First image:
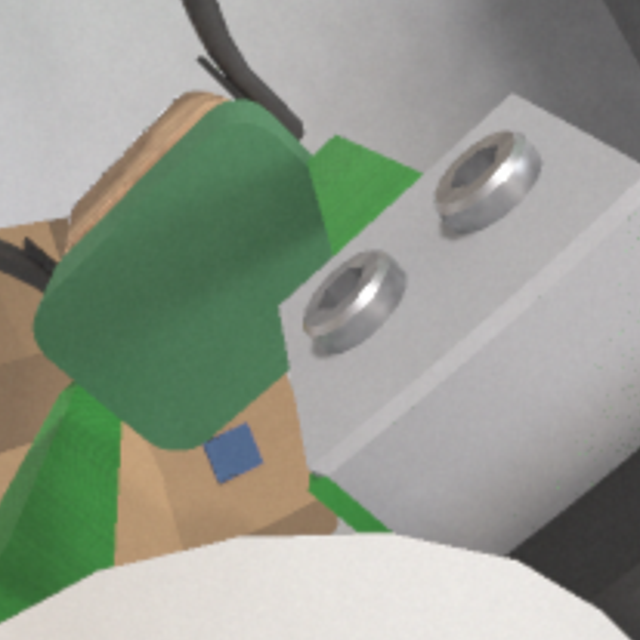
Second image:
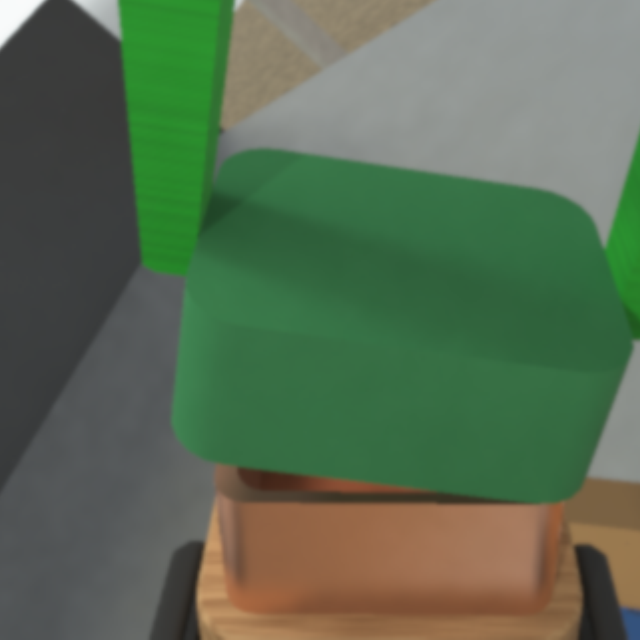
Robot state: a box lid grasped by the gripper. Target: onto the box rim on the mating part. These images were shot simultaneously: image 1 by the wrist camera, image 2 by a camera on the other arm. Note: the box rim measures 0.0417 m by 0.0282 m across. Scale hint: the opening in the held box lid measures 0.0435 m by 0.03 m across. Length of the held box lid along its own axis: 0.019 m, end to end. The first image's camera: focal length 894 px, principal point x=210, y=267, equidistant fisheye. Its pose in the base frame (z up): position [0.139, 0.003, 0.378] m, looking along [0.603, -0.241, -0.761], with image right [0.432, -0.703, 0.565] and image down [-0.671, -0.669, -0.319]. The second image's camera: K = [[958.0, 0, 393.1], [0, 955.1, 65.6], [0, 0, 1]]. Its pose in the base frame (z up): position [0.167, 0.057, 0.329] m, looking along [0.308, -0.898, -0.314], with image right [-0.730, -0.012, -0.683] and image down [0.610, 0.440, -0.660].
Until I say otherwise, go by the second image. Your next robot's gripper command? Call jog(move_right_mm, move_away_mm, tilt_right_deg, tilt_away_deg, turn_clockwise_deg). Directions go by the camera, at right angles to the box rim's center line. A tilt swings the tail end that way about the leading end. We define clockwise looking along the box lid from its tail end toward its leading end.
jog(1.0, 3.7, -10, 0, 0)

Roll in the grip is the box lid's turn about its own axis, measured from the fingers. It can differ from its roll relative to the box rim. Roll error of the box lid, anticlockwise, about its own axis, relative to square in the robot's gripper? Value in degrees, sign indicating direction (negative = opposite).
0

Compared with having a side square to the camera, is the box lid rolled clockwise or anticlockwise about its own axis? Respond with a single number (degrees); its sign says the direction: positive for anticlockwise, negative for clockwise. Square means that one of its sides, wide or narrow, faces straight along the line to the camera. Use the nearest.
9

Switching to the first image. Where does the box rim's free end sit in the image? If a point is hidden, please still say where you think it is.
x=212, y=260

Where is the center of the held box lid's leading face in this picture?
x=207, y=254

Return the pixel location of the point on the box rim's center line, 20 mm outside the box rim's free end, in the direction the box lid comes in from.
x=228, y=290

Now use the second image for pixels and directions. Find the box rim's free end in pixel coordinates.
x=390, y=411

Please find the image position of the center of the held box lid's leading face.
x=383, y=373

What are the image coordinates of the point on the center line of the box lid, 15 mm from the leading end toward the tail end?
x=405, y=274

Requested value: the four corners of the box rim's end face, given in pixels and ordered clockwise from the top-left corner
x=243, y=335, x=539, y=337, x=572, y=505, x=208, y=502

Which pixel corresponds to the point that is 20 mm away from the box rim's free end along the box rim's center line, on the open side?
x=391, y=285

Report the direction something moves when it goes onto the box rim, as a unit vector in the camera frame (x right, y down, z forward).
[-0.01, 0.90, 0.43]

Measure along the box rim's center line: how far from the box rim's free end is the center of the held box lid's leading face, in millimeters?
10 mm

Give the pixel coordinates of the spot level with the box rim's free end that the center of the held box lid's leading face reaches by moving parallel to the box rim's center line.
x=382, y=433

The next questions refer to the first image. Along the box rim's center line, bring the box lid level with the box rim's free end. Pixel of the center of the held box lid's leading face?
x=200, y=241

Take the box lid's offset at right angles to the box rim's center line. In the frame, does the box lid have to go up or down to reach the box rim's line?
It has to go down in the frame.

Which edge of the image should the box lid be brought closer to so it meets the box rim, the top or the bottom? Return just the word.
bottom
